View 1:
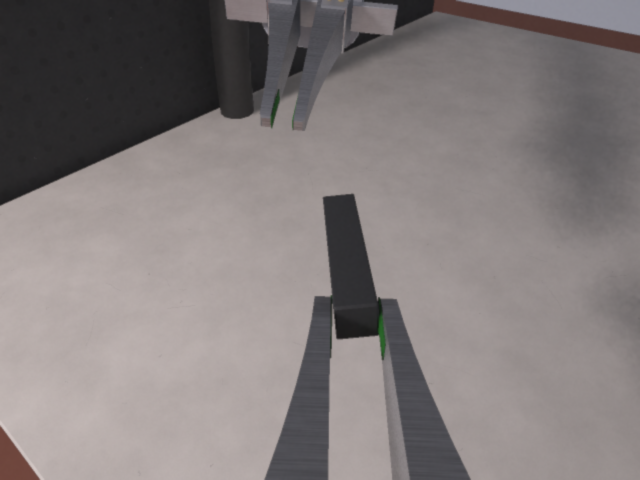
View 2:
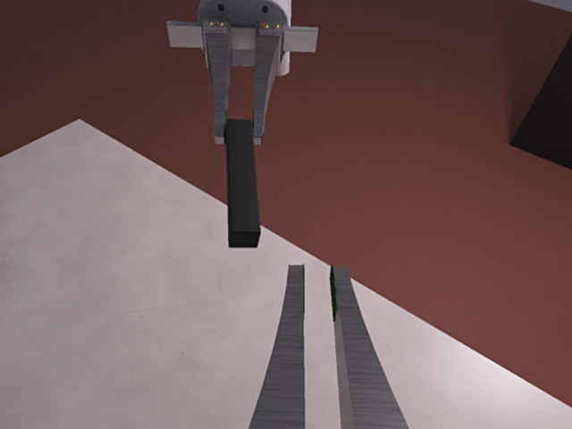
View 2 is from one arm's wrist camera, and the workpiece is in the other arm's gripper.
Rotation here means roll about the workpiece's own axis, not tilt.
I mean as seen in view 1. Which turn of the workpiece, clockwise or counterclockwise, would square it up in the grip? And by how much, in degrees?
6° clockwise
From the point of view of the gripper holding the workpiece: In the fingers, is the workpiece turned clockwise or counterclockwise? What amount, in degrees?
6° counterclockwise
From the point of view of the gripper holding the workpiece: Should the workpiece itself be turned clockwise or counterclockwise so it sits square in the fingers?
clockwise
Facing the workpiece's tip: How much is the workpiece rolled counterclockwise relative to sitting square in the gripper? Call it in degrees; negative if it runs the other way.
-6
